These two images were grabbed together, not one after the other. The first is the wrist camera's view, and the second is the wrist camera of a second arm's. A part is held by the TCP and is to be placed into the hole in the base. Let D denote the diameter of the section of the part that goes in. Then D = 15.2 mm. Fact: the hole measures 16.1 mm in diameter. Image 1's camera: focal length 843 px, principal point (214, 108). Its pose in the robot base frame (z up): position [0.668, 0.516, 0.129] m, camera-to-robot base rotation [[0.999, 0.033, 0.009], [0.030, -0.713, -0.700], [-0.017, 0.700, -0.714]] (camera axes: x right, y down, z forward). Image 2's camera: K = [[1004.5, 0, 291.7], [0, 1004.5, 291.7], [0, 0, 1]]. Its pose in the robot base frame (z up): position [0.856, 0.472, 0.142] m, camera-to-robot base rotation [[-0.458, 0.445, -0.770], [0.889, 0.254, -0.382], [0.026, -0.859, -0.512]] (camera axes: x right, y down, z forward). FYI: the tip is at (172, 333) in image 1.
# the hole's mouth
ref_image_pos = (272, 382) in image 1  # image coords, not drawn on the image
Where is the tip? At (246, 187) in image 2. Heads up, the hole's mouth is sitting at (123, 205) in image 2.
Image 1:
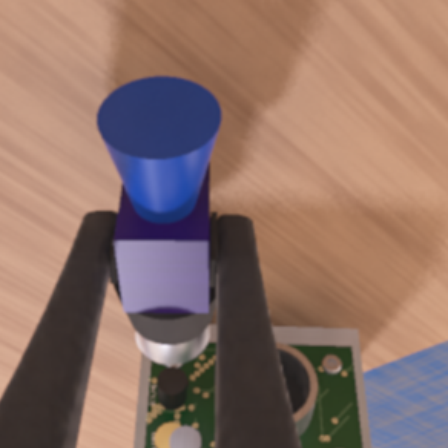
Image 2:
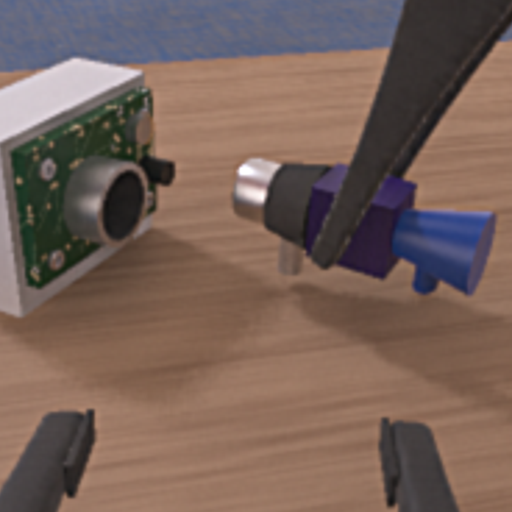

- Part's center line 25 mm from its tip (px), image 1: (167, 255)
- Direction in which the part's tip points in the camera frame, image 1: [0.00, 0.75, 0.66]
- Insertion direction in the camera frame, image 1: [-0.03, 0.71, 0.70]
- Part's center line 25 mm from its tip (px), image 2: (340, 214)
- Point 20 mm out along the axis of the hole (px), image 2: (196, 225)
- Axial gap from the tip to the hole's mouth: 20.7 mm
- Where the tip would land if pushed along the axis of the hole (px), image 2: (174, 170)
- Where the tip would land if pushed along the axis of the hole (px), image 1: (173, 382)

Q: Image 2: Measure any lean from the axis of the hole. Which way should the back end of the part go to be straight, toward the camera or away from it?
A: Toward the camera, by 3°.

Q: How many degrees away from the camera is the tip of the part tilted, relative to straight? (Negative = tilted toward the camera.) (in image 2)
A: -3°

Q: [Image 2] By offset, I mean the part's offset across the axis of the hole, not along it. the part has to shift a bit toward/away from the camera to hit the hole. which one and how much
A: toward, 18.6 mm

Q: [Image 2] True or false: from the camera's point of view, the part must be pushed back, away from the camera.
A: False

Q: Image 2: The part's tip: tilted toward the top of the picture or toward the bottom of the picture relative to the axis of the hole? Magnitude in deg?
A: 2 degrees up

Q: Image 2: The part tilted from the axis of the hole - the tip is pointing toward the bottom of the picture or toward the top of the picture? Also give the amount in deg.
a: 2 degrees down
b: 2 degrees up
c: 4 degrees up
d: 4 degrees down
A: b

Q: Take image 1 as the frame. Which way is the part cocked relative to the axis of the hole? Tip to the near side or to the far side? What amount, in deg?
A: 3 degrees to the near side

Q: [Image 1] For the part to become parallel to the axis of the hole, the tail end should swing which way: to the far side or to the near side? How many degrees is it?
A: 3 degrees to the near side

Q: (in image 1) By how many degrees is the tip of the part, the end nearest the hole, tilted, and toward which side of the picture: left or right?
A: 2° to the right
